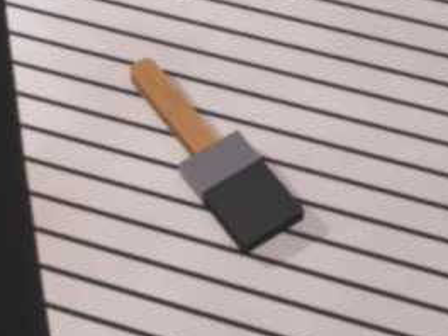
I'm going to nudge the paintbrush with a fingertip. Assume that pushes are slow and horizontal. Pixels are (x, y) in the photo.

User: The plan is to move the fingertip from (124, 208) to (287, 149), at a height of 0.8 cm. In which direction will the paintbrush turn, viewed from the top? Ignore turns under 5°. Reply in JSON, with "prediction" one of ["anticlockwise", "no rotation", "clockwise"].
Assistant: {"prediction": "anticlockwise"}
